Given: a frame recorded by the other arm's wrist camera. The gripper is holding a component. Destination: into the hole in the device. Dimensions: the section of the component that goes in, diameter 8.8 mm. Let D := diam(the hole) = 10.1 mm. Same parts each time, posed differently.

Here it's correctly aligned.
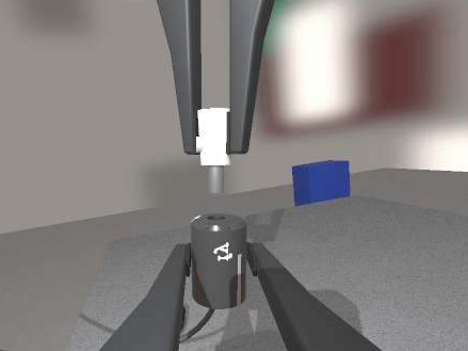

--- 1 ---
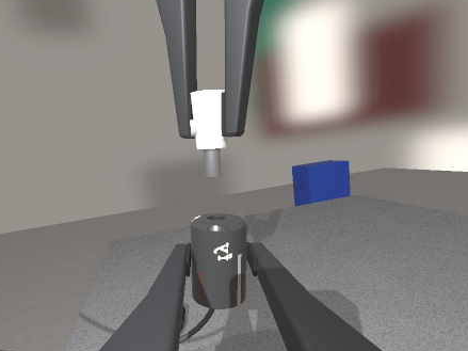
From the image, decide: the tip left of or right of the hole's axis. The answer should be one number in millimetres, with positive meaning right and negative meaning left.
-2
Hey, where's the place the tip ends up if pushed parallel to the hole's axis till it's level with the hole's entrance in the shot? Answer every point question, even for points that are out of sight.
(213, 217)

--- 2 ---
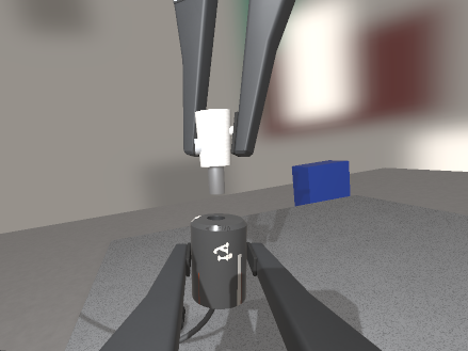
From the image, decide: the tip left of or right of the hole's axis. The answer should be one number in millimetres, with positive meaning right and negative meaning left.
1
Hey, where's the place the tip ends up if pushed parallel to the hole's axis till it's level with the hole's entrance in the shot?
(217, 218)

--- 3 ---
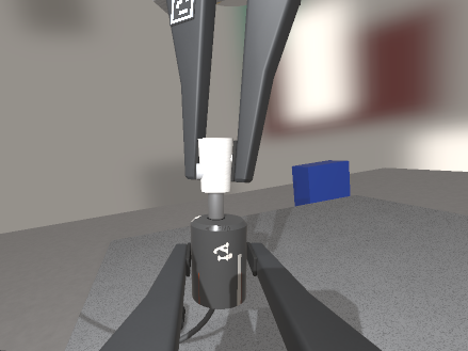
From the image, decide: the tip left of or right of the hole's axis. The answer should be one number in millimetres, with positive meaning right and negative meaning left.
0
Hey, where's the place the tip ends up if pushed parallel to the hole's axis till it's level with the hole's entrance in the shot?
(216, 217)

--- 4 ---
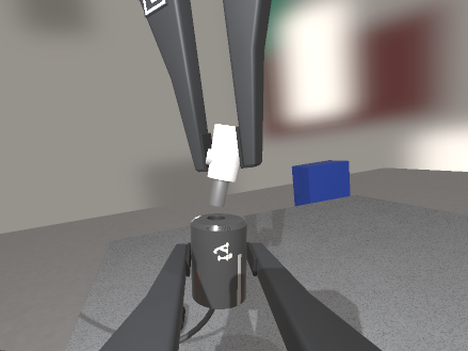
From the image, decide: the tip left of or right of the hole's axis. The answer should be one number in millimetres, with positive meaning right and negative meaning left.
0
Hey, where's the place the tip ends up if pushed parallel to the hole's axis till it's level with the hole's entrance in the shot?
(216, 216)

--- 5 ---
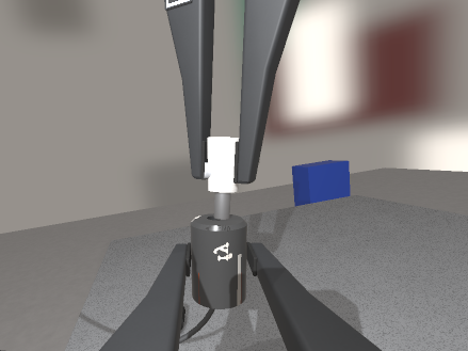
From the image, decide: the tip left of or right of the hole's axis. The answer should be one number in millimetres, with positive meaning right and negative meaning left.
3
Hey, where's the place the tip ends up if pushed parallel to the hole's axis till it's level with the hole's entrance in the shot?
(221, 218)
